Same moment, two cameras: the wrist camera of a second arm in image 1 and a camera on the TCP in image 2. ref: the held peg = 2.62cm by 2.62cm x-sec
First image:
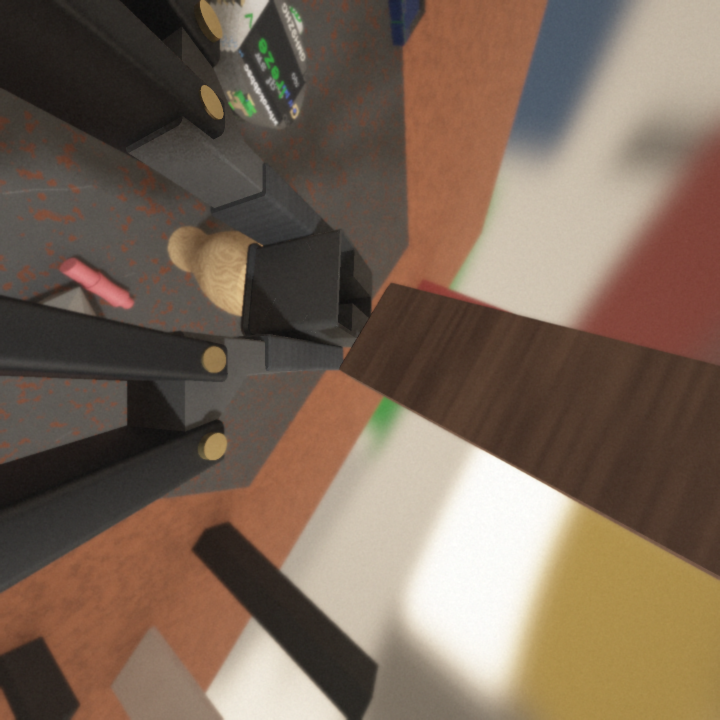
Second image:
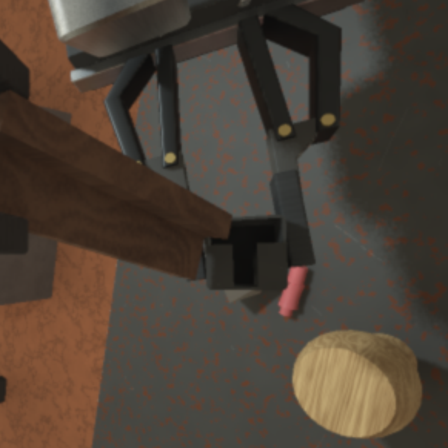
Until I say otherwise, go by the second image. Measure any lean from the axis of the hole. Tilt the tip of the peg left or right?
Left

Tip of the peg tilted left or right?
Right

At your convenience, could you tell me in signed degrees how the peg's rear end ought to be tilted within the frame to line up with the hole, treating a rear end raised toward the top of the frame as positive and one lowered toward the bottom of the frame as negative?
-10°

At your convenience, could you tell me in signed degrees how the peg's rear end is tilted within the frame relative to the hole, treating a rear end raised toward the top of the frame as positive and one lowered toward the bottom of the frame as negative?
+10°

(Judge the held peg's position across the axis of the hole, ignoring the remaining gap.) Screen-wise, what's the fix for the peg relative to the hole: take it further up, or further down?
Take it further down on the screen.

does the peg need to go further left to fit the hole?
no

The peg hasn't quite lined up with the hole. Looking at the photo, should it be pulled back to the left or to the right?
It should be pulled back to the right.

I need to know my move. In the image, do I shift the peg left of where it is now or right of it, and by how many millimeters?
Right of it, 18 mm

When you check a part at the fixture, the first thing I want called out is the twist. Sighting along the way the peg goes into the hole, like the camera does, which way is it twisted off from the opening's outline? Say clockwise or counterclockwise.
clockwise

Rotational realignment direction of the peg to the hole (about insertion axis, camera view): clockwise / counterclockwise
counterclockwise
